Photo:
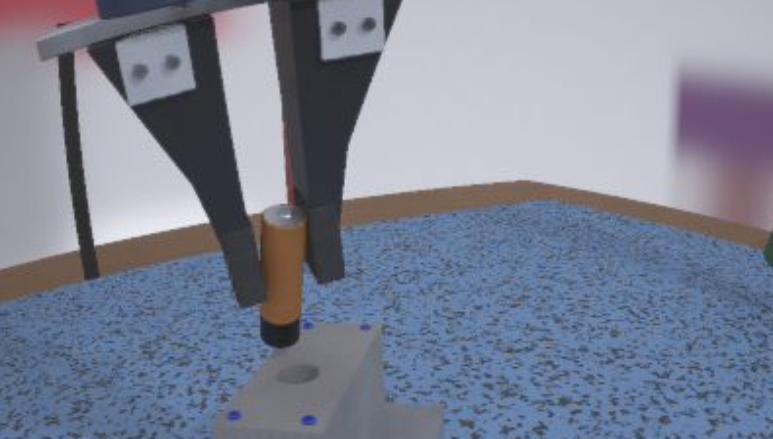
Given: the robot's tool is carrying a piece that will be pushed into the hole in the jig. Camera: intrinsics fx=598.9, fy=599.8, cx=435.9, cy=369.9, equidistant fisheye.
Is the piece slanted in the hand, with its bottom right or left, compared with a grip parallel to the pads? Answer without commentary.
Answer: left
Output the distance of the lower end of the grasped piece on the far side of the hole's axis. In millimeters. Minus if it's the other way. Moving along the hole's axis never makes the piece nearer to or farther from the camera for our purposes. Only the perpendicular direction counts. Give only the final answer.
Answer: 18.0
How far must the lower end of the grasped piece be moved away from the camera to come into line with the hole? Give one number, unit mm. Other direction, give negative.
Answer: -18.0
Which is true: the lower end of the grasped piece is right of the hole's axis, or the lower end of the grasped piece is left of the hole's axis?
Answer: left
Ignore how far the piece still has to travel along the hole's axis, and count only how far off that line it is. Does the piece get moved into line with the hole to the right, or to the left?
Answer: right
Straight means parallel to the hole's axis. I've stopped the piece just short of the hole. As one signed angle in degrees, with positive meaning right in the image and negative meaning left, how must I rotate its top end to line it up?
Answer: -6°
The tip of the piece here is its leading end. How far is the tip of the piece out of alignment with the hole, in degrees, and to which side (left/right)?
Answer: 6 degrees, left
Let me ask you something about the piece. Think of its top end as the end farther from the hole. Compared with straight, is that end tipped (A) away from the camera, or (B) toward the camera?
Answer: B
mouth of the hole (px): [297, 373]
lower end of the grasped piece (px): [280, 335]
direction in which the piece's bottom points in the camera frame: [-0.19, 0.69, 0.70]
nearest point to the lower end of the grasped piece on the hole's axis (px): [295, 353]
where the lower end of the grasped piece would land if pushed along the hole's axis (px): [282, 354]
